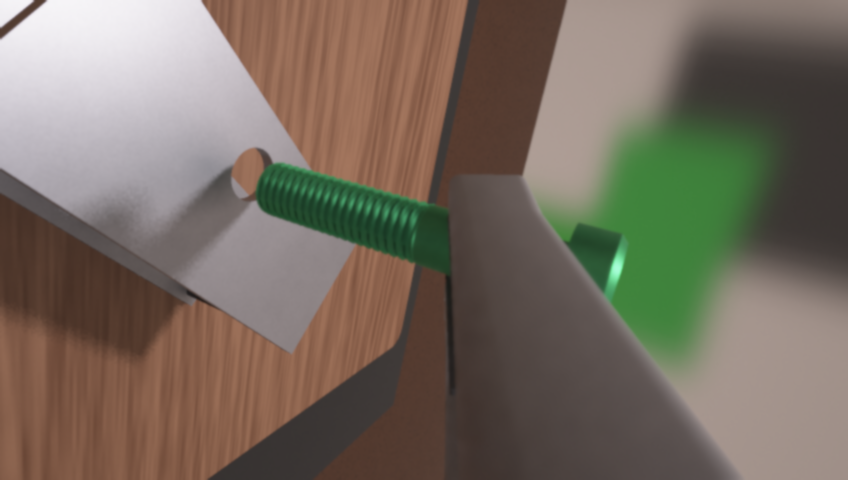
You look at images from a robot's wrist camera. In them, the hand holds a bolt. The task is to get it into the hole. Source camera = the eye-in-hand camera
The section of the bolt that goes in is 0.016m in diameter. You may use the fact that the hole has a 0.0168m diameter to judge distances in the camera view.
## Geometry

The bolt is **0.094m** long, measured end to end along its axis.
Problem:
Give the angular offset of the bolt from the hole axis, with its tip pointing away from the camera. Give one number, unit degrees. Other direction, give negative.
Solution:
0
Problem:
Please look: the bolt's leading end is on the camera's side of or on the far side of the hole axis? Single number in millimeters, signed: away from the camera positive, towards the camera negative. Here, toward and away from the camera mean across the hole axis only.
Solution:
-2
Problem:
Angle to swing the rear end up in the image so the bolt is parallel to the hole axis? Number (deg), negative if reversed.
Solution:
0
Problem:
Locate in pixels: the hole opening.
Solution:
(253, 175)
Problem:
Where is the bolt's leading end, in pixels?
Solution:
(274, 188)
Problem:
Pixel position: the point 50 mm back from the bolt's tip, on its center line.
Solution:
(426, 235)
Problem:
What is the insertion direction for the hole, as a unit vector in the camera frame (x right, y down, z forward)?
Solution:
[-0.88, -0.28, 0.38]
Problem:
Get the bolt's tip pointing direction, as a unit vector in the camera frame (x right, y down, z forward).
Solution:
[-0.88, -0.28, 0.38]
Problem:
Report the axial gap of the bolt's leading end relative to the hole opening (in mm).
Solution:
11 mm
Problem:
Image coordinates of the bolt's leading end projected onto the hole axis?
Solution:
(281, 183)
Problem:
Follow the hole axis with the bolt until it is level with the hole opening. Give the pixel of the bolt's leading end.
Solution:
(246, 179)
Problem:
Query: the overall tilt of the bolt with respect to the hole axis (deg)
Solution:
0°
